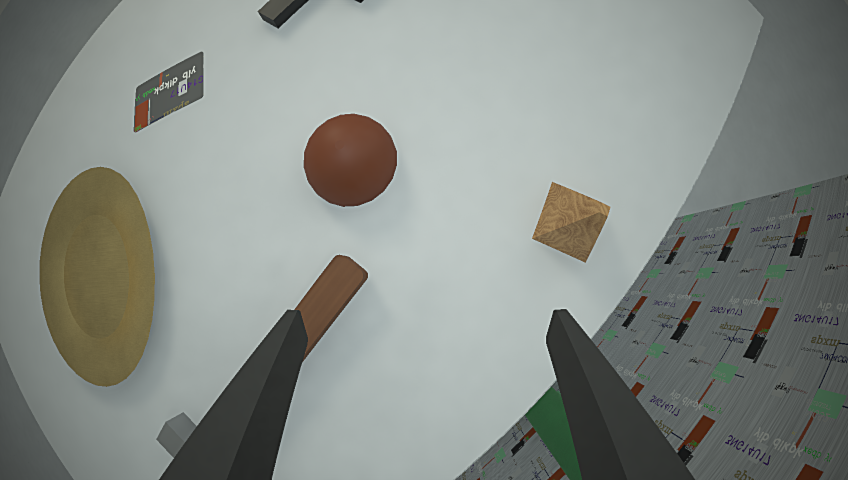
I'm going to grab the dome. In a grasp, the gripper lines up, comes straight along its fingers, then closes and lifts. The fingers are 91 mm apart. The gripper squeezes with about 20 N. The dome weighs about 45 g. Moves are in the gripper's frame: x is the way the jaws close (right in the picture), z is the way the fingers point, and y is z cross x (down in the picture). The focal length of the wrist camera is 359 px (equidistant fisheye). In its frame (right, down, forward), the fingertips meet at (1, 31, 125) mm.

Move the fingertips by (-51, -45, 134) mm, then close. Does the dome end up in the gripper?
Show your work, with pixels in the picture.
Open fingertips: (281, 127) and (417, 120)
Their height above the table: 27 mm
Way in: clear.
The fingers overlap it by 14 mm from their tips.
They meet a corner or a slope.
That's too steep for friction to hold.
Answer: No.
